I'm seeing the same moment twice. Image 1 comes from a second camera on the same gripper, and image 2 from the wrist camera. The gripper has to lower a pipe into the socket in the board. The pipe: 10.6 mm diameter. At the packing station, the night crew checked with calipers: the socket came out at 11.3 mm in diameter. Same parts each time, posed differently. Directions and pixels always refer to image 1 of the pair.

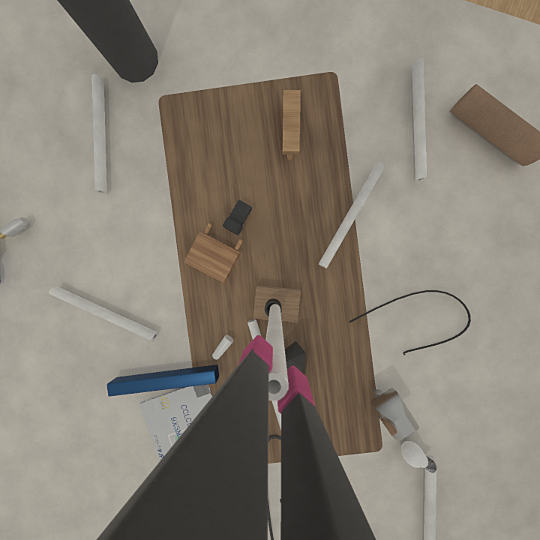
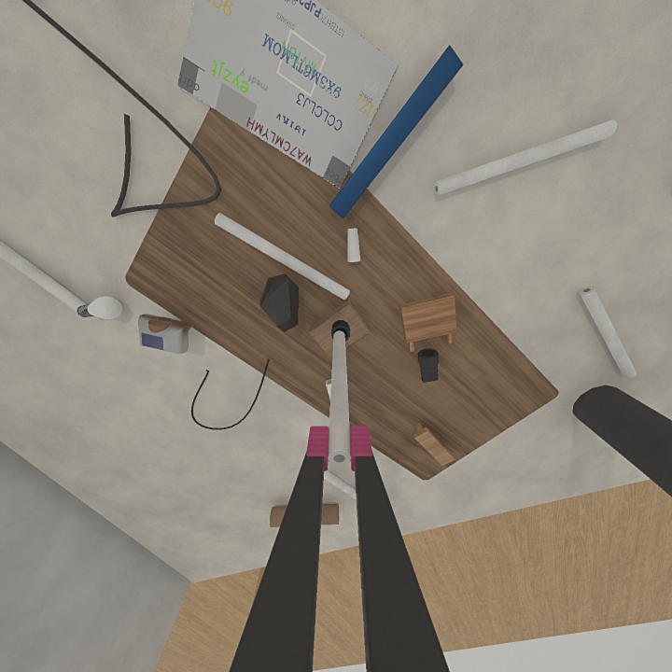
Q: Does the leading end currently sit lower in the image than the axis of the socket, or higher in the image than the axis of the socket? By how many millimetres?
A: higher, 0.3 mm
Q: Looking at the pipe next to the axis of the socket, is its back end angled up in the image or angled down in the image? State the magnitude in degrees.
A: 0°
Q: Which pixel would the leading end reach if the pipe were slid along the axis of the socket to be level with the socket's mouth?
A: (275, 309)
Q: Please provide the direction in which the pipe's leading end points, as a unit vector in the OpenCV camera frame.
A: [0.02, -0.01, 1.00]
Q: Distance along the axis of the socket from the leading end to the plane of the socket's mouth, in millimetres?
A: 1.0 mm

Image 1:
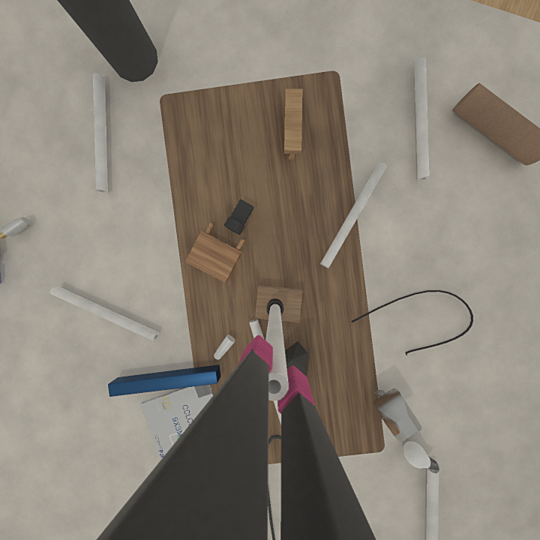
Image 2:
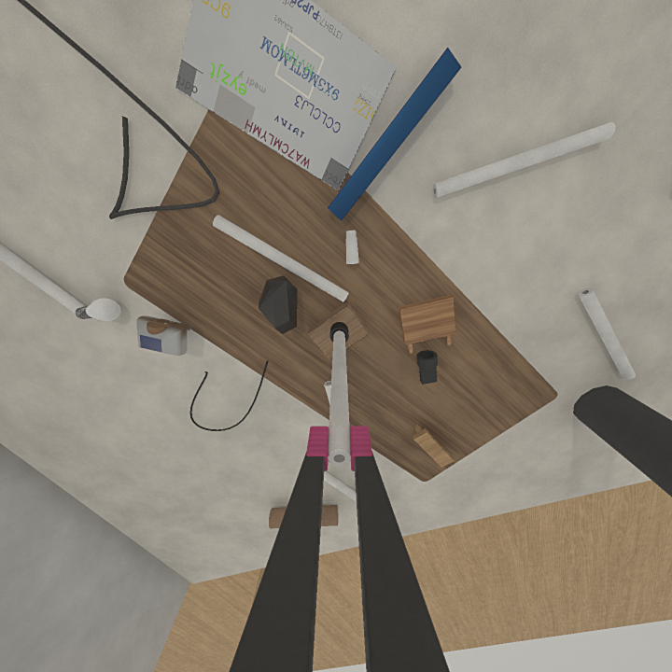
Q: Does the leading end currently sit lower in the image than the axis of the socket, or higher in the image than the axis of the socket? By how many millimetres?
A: 0.0 mm
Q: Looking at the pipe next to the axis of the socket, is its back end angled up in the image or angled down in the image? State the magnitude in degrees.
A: 0°
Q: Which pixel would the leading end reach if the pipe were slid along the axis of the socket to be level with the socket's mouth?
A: (275, 309)
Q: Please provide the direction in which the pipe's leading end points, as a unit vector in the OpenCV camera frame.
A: [0.02, -0.01, 1.00]
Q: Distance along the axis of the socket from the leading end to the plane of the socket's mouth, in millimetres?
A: 0.2 mm
